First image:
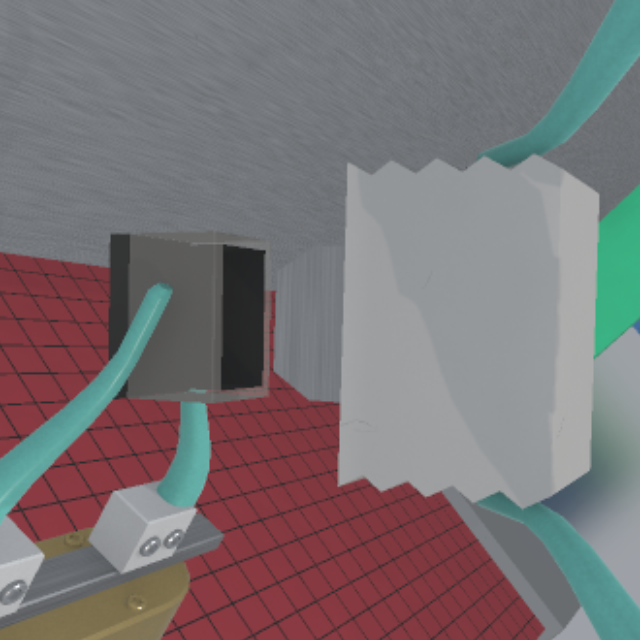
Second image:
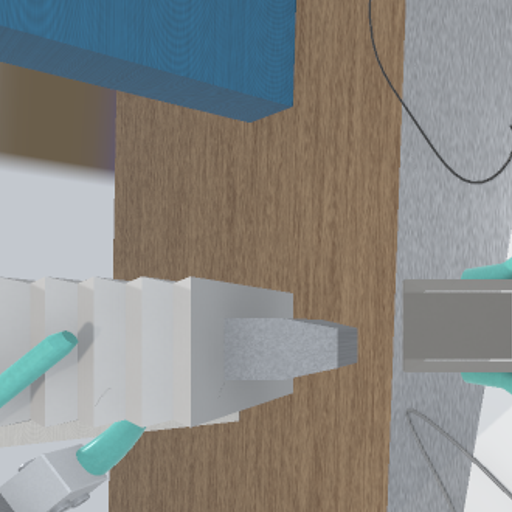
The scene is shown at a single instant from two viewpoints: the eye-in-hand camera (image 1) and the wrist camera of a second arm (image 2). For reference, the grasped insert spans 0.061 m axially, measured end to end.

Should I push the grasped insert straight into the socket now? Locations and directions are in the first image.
No. Move the grasped insert 0.6 mm up in the image and 4.7 mm away from the camera. Then guide it straight in.
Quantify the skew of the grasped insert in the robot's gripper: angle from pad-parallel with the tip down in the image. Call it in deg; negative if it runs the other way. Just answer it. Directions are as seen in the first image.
-1.6
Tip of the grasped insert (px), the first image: [288, 321]
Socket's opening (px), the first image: [243, 318]
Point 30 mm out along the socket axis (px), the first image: [364, 320]
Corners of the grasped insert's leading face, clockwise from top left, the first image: [276, 272], [301, 275], [298, 369], [273, 371]
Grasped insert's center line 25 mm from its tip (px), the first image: [396, 325]
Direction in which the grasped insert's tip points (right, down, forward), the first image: [-0.94, -0.04, 0.34]
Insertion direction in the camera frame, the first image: [-0.94, -0.02, 0.34]
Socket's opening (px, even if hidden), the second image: [414, 325]
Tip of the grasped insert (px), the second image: [348, 346]
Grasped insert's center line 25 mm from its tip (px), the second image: [238, 346]
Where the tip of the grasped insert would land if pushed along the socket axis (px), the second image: [414, 346]
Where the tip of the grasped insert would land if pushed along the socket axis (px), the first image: [228, 320]
